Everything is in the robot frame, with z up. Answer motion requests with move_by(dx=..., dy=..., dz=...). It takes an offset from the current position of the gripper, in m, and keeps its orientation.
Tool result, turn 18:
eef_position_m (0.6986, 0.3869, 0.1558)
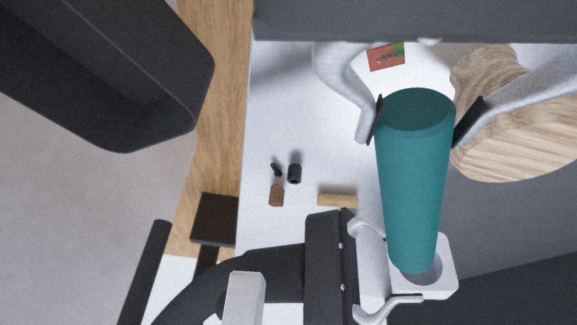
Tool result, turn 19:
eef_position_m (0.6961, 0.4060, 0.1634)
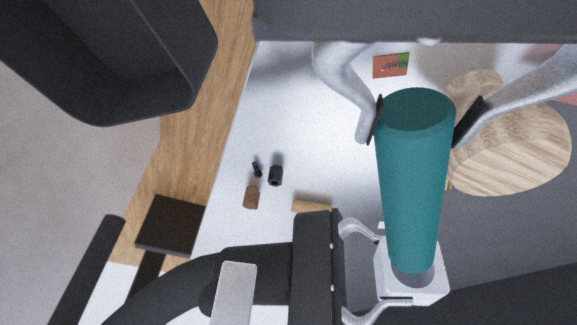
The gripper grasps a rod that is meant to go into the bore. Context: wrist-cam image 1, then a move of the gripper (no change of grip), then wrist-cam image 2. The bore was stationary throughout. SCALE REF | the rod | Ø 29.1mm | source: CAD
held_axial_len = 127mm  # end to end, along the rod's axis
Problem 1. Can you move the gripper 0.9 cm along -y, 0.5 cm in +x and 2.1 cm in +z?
move_by(dx=0.0050, dy=-0.0090, dz=0.0210)

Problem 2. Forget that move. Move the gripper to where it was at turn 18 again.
move_by(dx=0.0025, dy=-0.0191, dz=-0.0076)
